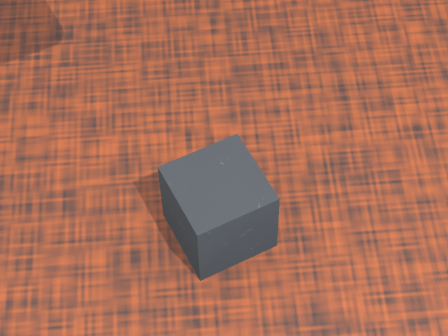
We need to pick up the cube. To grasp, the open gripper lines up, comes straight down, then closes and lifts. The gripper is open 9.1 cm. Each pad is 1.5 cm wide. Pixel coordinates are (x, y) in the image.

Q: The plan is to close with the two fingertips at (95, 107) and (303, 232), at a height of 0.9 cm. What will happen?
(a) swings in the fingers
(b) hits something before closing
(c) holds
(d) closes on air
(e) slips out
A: c
